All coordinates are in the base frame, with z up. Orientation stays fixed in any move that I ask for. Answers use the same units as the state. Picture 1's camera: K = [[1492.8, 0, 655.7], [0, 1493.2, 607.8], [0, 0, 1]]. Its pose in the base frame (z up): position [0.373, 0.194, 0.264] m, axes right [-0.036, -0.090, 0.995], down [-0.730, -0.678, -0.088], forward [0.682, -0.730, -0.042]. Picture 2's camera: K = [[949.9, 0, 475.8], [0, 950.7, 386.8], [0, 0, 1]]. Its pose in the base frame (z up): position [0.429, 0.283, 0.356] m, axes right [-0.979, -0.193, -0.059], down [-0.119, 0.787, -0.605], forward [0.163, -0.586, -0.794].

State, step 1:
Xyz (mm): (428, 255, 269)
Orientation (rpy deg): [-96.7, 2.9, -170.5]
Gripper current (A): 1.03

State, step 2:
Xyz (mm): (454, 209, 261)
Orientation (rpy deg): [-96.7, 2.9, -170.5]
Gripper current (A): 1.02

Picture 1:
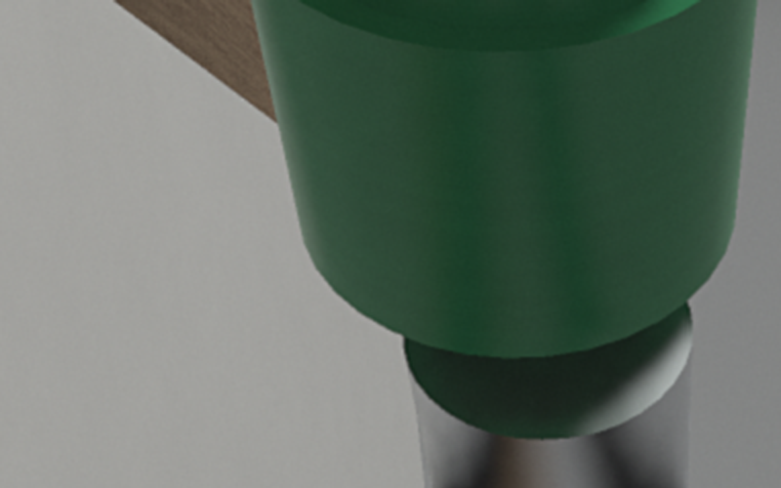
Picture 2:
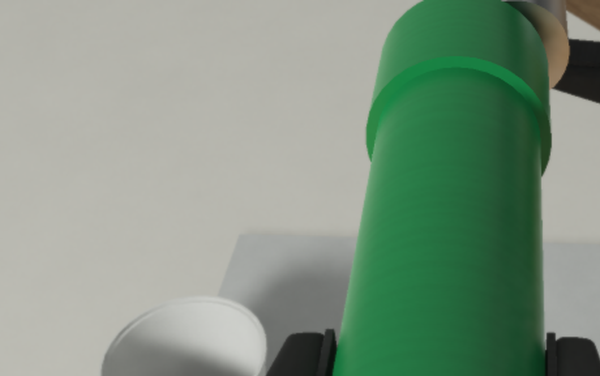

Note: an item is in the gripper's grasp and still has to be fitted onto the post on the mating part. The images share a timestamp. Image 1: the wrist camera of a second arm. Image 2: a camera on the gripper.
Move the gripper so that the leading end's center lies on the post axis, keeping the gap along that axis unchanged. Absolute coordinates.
(445, 207, 263)
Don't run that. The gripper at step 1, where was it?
(428, 255, 269)
